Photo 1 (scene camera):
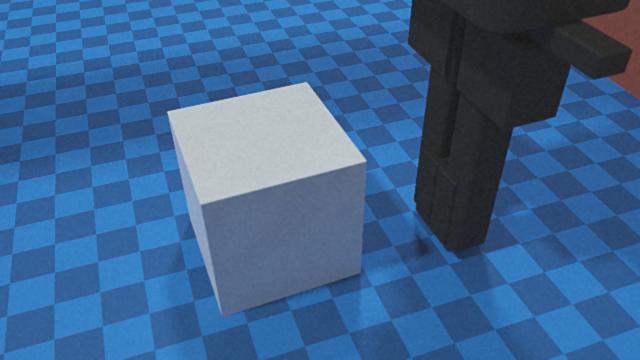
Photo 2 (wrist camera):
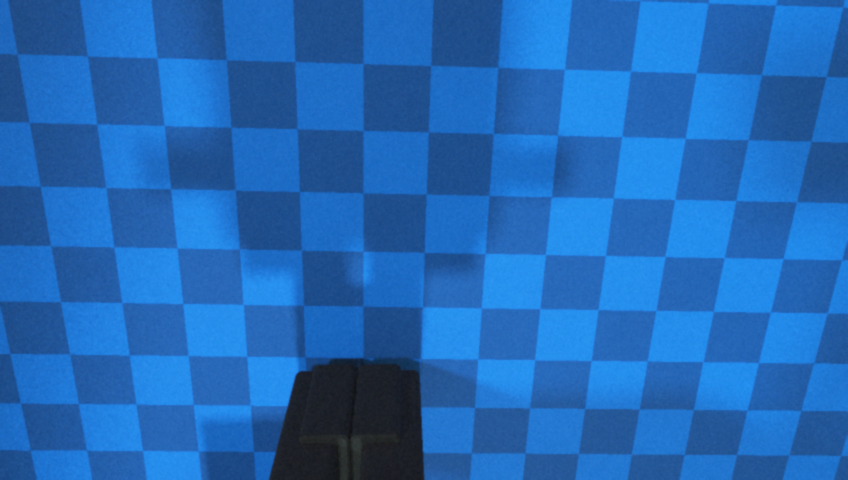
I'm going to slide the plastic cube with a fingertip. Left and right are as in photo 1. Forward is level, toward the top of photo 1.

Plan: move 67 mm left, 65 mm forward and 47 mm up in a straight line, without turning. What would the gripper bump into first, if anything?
Nothing
